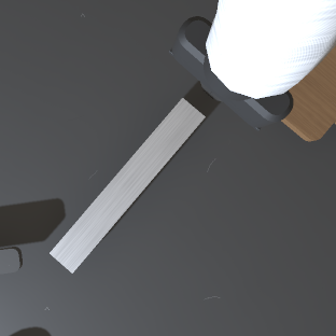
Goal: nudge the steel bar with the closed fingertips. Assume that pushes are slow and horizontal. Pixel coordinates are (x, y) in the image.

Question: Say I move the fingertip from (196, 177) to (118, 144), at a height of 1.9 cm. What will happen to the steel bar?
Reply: It slides, and turns counterclockwise by about 30° (seen from above).
